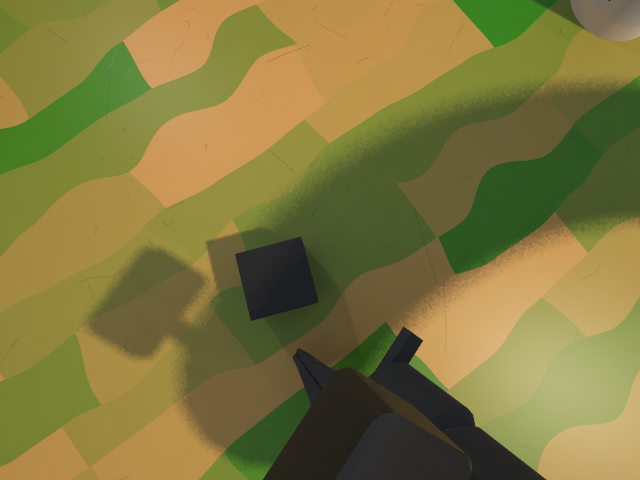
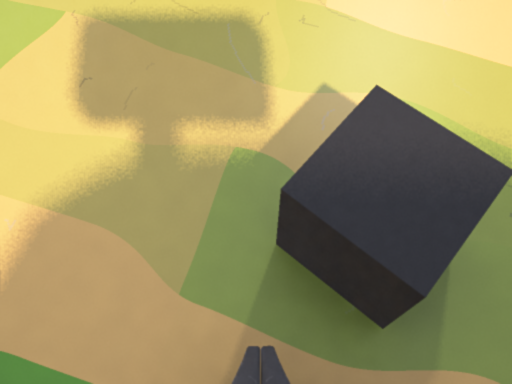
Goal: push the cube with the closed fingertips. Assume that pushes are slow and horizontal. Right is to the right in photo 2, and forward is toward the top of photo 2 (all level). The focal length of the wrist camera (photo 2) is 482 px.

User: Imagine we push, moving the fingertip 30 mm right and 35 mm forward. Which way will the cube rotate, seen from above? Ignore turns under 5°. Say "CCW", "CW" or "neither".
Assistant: neither
